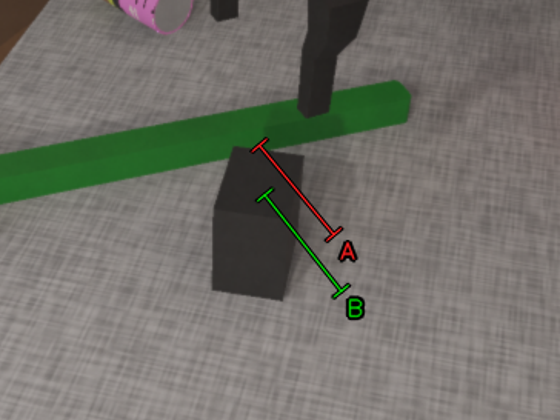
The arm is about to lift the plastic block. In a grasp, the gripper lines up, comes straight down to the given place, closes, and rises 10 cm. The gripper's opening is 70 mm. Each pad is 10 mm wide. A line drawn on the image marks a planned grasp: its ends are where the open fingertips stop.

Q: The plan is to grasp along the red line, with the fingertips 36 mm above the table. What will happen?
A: It slips out as the fingers close.
